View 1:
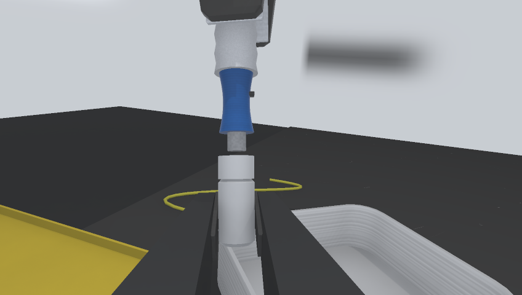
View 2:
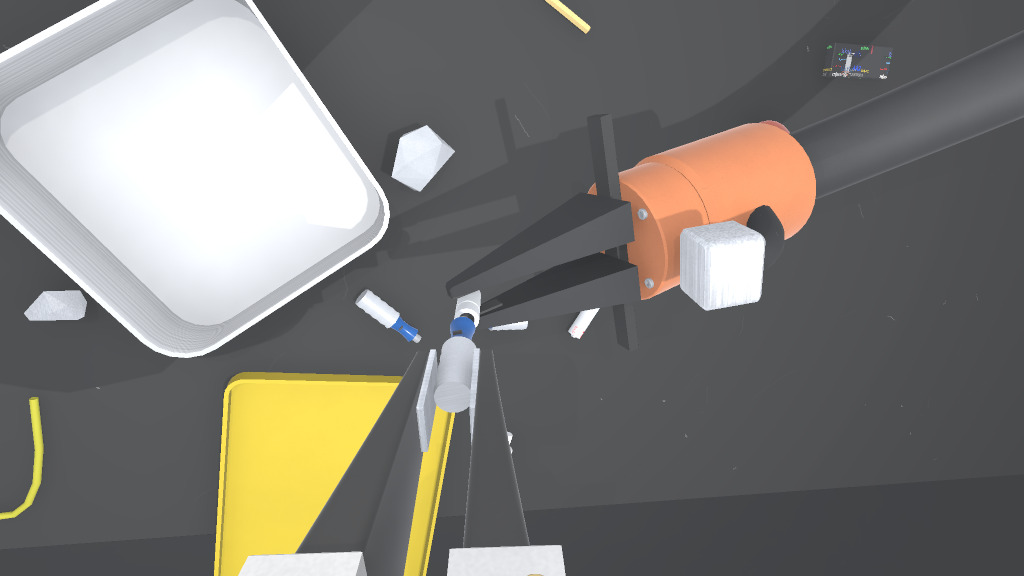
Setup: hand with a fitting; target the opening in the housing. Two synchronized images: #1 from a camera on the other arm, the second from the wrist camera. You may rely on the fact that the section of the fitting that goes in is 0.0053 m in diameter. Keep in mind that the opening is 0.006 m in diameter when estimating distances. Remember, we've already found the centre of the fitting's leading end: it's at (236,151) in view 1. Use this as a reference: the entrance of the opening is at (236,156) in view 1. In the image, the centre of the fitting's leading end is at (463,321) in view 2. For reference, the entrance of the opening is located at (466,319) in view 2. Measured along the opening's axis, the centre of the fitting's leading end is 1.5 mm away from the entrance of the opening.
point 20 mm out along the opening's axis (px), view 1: (235,85)
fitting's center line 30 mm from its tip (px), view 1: (236,48)
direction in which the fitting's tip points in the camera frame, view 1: [0.01, 1.00, -0.08]
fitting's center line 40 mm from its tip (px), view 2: (455,381)
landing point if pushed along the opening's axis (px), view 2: (463,319)
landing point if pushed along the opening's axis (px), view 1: (236,156)
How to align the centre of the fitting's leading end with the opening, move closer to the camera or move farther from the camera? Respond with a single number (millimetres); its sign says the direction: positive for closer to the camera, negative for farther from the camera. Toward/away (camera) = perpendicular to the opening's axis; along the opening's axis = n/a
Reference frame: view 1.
1
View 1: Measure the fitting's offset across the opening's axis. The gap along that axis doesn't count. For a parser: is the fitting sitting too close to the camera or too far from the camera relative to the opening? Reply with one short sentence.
It is too far from the camera.
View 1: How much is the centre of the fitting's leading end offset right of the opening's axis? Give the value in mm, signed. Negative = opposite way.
0
